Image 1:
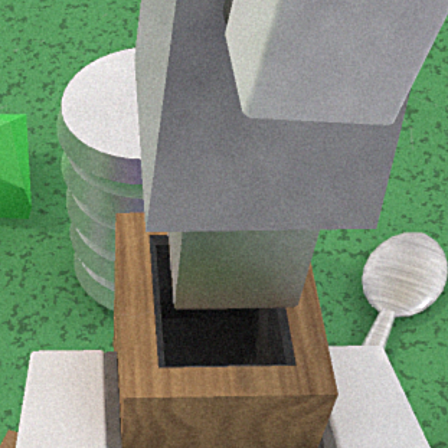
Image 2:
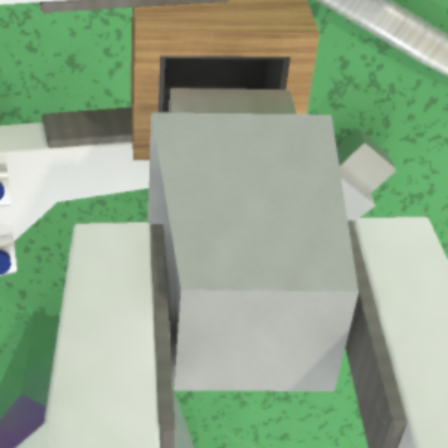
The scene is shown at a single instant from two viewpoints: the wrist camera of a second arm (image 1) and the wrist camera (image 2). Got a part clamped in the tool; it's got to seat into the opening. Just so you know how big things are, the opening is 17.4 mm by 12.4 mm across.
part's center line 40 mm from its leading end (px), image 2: x=256, y=308
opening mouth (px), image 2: x=221, y=100

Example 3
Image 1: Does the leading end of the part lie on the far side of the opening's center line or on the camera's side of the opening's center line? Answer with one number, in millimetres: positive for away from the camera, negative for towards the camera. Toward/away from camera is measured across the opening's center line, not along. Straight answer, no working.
0.0
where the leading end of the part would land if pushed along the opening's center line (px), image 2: x=221, y=99
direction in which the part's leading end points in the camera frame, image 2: [-0.01, -0.67, 0.75]
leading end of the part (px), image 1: x=226, y=248
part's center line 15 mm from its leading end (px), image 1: x=248, y=122
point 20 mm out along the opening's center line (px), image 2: x=235, y=173
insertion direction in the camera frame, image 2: [-0.02, -0.66, 0.75]
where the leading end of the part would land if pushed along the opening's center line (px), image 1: x=218, y=296

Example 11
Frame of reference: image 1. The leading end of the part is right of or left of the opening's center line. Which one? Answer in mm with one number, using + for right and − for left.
0.0
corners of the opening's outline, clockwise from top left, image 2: x=165, y=60, x=284, y=61, x=274, y=136, x=162, y=136
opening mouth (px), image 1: x=218, y=296

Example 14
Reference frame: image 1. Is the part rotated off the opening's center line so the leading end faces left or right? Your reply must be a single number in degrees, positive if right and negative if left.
0

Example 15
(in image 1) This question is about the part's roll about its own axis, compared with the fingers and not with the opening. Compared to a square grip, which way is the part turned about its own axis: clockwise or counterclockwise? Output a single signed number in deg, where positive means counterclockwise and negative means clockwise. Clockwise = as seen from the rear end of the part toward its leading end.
-2
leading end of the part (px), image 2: x=226, y=124
